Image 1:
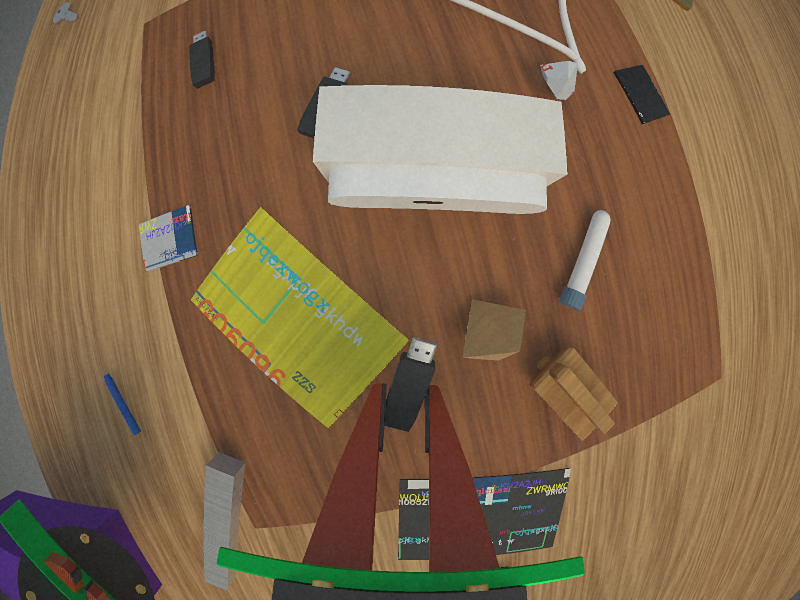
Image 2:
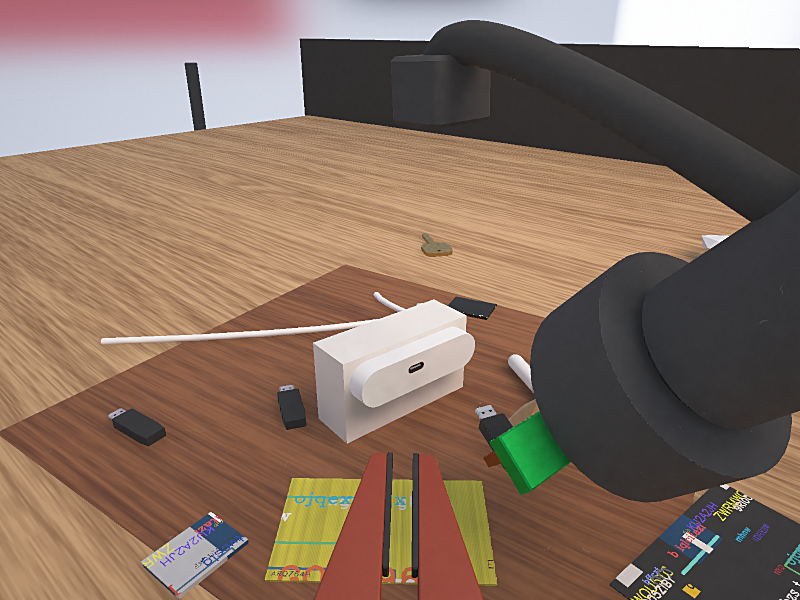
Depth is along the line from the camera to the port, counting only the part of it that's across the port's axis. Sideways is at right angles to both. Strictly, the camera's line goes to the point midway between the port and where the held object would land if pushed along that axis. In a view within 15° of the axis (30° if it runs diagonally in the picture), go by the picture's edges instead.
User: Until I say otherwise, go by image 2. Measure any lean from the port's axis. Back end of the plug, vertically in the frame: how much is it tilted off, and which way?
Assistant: 21°, down

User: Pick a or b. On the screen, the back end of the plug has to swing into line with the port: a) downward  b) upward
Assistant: b

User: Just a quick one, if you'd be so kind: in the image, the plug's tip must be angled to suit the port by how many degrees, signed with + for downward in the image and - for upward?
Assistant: +21°
